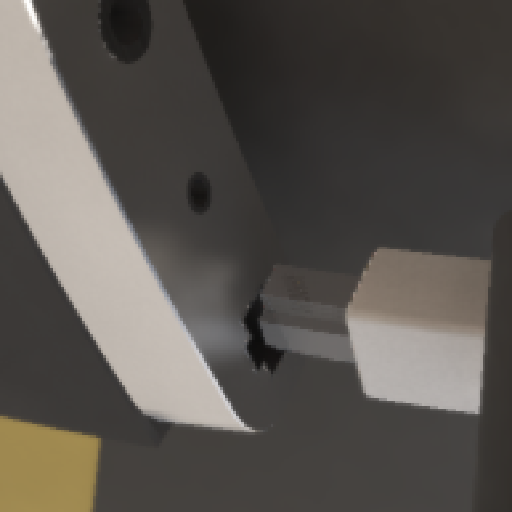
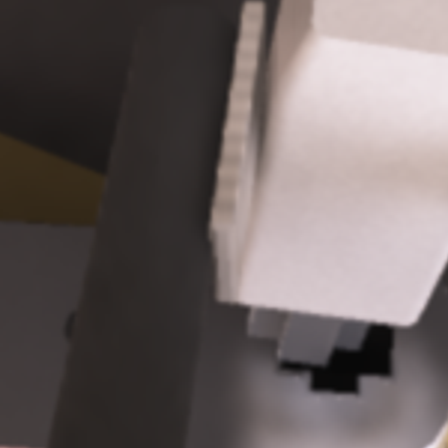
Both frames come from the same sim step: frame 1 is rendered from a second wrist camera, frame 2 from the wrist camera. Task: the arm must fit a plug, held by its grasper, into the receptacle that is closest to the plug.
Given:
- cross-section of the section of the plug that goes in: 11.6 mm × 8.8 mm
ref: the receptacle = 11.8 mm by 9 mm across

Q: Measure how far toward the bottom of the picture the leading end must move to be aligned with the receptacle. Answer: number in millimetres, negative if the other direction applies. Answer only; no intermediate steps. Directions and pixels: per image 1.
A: +4.0
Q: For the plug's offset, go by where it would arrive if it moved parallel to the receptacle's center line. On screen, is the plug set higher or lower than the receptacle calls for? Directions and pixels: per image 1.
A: higher
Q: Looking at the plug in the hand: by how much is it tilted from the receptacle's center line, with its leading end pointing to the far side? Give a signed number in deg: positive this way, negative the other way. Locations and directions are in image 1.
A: -6.3
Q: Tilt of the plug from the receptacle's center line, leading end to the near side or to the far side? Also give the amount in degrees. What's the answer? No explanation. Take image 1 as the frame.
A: near side, 6.3°
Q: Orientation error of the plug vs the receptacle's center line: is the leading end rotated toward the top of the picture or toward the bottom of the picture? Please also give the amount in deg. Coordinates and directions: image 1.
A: up, 6.5°
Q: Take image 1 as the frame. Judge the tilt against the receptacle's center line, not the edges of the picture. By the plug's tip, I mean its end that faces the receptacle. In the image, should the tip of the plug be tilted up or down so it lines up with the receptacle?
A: down
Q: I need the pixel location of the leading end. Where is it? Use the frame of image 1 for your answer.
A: [275, 307]
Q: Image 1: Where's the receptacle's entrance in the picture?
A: [266, 333]
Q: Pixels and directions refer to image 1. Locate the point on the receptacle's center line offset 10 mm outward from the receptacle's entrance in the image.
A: [324, 336]
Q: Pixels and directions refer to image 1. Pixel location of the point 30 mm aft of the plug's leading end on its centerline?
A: [471, 336]
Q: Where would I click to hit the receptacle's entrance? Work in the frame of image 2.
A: [337, 344]
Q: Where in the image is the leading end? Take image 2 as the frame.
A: [305, 315]
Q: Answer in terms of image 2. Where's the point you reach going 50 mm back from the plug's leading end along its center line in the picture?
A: [401, 37]
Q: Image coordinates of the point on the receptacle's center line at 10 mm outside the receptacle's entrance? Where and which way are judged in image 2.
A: [338, 302]
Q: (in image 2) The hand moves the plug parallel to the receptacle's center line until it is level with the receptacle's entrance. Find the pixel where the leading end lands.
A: [305, 324]
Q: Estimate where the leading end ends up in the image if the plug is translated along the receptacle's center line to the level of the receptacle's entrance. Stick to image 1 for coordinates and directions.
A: [263, 306]
